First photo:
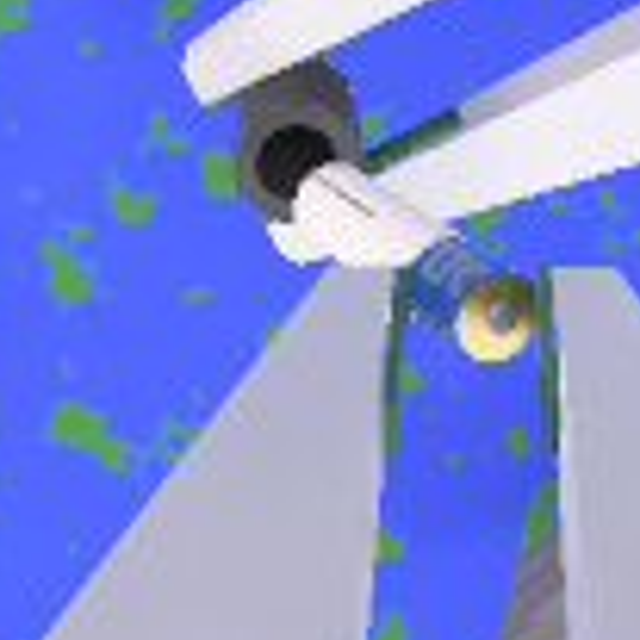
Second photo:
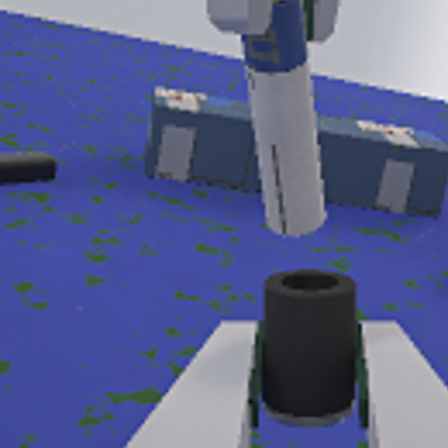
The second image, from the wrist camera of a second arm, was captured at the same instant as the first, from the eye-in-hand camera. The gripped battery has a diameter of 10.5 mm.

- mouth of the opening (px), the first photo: [297, 163]
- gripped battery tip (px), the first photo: [332, 203]
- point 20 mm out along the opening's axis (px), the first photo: [298, 220]
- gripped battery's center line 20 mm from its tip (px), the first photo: [400, 250]
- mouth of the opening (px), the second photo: [310, 281]
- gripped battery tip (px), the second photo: [296, 220]
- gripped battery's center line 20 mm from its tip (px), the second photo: [284, 123]
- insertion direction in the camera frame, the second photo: [-0.01, 0.99, 0.15]
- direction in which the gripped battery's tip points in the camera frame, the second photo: [0.09, 0.86, 0.50]
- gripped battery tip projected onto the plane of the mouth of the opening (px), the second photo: [295, 287]
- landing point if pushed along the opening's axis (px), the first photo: [330, 169]

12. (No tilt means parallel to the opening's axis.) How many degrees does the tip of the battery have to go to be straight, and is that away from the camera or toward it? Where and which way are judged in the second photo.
21°, toward the camera

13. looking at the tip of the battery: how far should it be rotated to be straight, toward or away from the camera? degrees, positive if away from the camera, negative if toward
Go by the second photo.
-21°

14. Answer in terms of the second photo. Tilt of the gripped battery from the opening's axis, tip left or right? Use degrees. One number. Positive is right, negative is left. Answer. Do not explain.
6

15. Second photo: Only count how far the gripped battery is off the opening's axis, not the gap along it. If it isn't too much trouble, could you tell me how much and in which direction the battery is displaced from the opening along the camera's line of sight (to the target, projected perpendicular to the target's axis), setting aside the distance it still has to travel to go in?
4 mm toward the camera

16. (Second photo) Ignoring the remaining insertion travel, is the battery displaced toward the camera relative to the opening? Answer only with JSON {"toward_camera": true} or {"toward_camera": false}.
{"toward_camera": true}

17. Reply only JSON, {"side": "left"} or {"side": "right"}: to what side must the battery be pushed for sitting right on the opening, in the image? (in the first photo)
{"side": "left"}

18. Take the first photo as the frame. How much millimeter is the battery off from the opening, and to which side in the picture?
4 mm to the right

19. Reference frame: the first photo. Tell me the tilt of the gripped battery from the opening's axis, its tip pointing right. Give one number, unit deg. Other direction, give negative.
-22

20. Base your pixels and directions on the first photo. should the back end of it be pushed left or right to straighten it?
left
